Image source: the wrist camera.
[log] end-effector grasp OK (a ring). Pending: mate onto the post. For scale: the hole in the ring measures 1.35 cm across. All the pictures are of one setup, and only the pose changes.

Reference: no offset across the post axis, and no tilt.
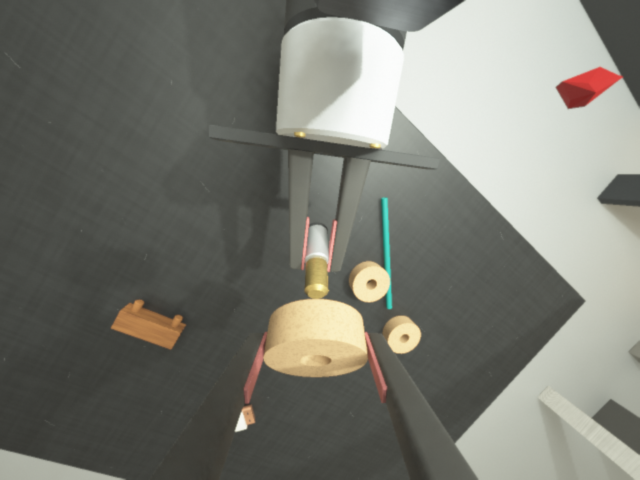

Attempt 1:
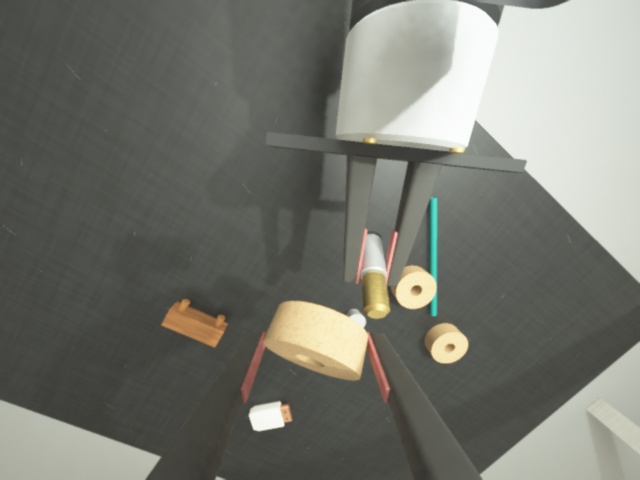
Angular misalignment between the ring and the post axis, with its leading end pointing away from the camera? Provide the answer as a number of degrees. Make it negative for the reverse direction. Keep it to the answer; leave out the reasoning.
-4.6
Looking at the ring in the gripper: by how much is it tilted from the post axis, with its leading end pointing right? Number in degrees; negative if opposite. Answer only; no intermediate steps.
14.1
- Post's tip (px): [376, 314]

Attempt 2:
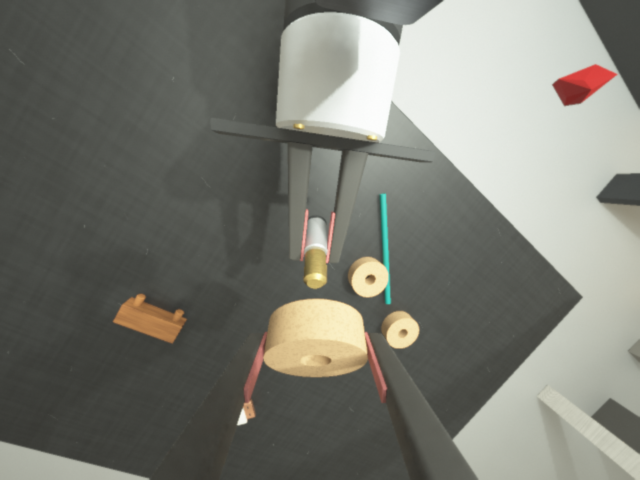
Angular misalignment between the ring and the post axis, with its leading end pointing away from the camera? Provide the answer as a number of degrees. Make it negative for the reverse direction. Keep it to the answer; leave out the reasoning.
0.0
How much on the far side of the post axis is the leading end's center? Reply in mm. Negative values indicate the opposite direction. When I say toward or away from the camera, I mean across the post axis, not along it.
1.4
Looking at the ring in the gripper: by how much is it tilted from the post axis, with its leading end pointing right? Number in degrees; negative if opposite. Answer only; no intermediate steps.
0.0
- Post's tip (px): [315, 283]

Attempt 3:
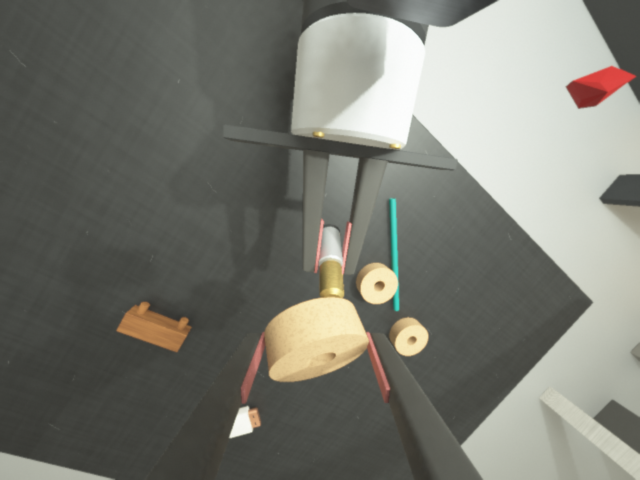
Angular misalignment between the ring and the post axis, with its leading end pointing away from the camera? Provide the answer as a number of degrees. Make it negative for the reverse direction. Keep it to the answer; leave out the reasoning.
-1.1
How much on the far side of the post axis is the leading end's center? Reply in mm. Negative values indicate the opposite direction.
0.9
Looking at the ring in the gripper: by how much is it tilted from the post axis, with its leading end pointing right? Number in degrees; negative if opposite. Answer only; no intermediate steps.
-16.1
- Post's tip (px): [332, 298]

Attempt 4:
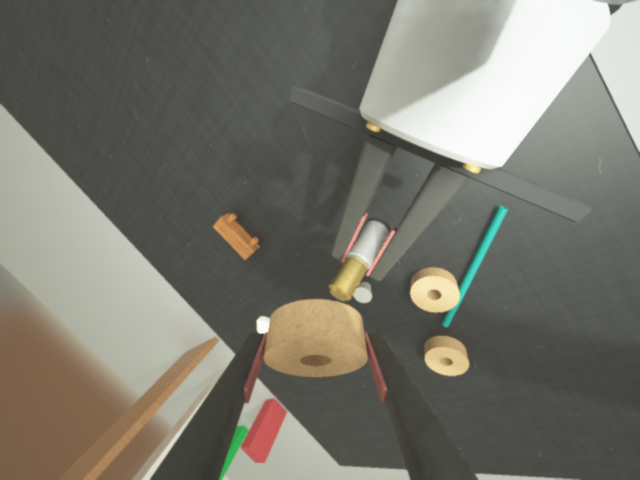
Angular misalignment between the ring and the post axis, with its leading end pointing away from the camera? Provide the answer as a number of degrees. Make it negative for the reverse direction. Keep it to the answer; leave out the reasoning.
20.2
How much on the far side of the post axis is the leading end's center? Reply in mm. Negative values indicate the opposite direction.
0.4
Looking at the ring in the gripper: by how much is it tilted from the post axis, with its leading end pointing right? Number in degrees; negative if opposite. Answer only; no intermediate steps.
-28.8
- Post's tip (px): [337, 295]

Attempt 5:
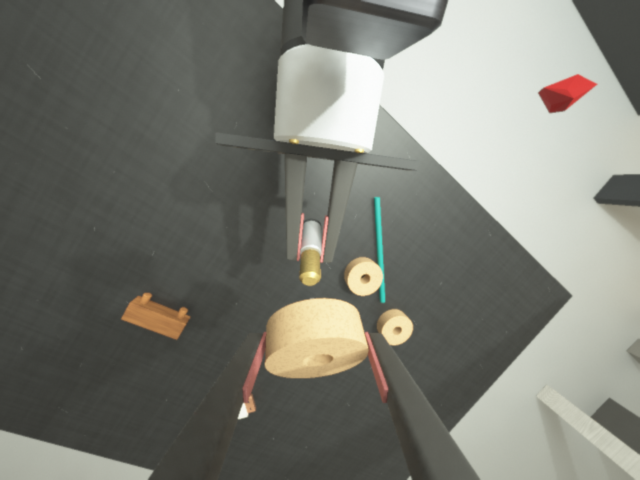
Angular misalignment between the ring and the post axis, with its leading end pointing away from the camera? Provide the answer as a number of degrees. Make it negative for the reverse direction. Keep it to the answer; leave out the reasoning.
0.3
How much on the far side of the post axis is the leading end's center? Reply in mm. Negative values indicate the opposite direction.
-8.3
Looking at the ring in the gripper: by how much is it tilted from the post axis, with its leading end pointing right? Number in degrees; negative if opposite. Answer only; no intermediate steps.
-6.9
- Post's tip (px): [309, 281]

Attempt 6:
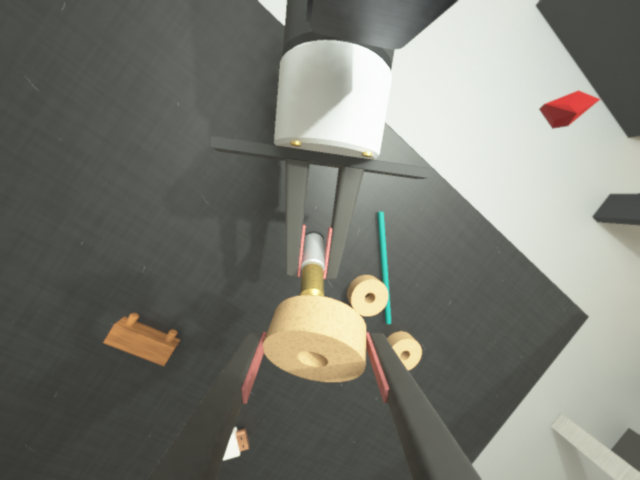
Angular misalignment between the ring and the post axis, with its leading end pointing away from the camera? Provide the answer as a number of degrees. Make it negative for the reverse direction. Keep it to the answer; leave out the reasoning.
0.1
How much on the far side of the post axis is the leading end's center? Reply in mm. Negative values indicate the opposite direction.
-0.3
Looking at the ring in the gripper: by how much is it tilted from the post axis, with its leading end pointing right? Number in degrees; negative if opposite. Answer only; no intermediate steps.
10.3
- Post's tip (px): [311, 299]

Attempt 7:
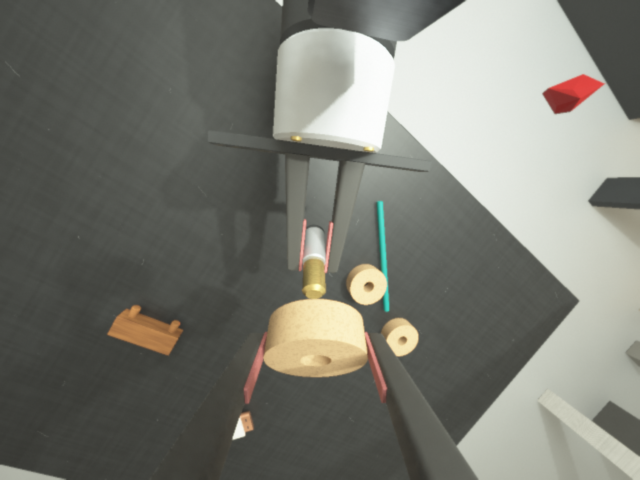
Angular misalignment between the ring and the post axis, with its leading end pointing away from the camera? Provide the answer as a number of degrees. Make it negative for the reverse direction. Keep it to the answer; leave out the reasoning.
-1.4
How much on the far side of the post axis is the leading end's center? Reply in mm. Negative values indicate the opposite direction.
-1.4
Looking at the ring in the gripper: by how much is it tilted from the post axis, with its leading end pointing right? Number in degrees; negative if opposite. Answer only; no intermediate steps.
0.9
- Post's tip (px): [313, 294]
